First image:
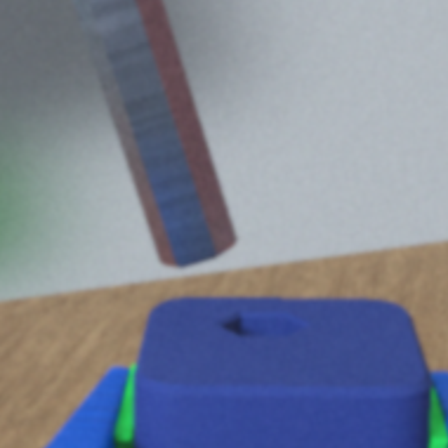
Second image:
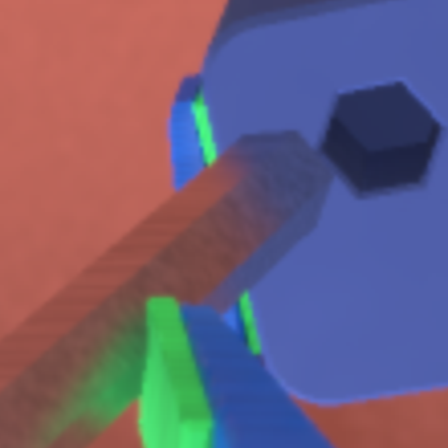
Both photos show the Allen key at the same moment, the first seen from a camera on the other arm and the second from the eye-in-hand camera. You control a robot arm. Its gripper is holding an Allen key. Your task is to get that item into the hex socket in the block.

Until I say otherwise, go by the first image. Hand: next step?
Tilt the Allen key's tail end 18 degrees to the right, pivoting on its leading end. Shift the Allen key 7 mm to the right and 1 mm toward the viewer. Then slide it straight in.
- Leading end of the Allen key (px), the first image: [200, 256]
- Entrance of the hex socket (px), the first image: [262, 323]
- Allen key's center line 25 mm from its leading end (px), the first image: [129, 36]
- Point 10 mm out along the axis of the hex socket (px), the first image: [264, 237]
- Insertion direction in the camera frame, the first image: [-0.01, 0.92, 0.38]
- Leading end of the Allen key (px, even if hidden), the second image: [283, 177]
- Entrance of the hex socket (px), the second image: [380, 139]
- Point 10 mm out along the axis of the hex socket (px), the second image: [373, 179]
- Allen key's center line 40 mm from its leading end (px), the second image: [53, 384]
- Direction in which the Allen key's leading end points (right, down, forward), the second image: [0.51, -0.42, 0.75]
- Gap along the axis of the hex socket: 8 mm
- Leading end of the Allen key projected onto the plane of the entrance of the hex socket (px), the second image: [291, 147]
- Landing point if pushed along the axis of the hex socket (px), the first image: [200, 321]

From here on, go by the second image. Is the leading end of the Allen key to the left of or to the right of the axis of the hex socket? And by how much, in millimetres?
Left, 7 mm

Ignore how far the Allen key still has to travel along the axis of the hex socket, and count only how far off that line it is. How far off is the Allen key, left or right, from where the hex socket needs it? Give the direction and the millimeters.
7 mm left
